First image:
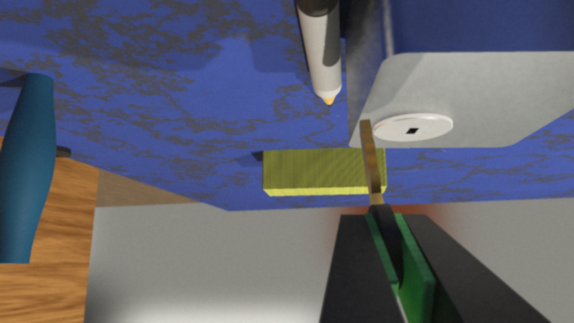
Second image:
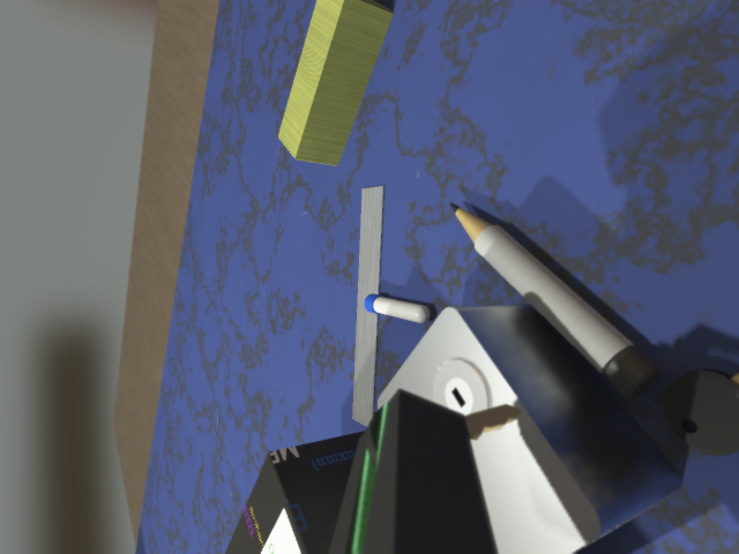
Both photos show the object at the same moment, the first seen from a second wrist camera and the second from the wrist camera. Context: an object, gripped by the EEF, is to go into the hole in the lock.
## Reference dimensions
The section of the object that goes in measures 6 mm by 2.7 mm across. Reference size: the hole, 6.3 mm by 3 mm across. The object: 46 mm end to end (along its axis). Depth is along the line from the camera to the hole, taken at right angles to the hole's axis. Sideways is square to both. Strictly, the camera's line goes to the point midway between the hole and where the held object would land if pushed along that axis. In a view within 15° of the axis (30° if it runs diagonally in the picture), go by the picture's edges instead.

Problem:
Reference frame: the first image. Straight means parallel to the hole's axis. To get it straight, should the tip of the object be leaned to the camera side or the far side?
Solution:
Lean it 1.6° to the far side.
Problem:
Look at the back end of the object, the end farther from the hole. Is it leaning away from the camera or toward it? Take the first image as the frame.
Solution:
Away
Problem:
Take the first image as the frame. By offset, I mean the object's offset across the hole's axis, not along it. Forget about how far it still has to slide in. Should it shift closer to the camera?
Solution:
No
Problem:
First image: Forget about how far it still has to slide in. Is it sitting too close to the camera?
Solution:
Yes
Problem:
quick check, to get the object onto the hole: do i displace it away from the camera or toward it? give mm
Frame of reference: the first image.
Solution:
away from the camera, 20.1 mm
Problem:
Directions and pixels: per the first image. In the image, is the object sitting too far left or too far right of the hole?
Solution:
Left
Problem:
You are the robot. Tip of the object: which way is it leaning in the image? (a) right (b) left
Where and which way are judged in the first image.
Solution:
b
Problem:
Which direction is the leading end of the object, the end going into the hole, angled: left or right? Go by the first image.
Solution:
left
